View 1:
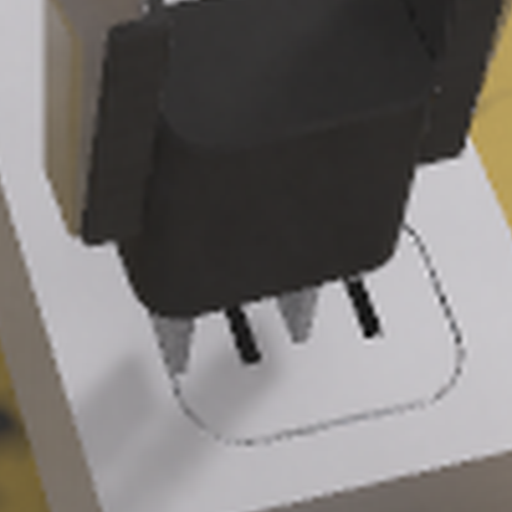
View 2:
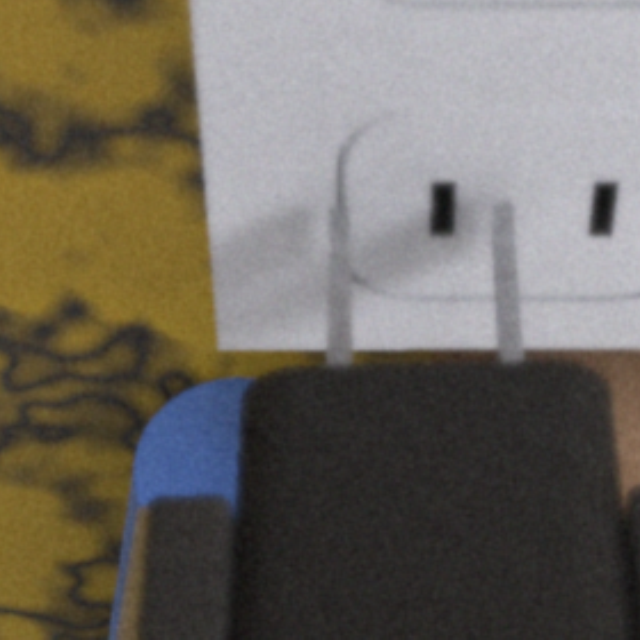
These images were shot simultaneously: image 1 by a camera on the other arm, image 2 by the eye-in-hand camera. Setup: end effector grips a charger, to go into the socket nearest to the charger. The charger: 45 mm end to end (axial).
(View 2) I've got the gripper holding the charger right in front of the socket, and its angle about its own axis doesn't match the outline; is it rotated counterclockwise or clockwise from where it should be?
It's rotated 2° counterclockwise from where it should be.
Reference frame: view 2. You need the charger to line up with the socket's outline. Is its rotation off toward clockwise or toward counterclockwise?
It's off toward counterclockwise.
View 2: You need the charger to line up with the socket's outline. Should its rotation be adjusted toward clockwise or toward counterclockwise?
It should be adjusted toward clockwise.
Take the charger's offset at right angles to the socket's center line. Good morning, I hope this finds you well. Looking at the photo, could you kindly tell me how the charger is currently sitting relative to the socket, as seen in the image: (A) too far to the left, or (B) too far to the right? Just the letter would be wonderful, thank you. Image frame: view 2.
A
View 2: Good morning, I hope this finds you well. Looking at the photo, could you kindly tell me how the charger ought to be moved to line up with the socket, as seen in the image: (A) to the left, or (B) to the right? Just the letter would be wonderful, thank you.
B
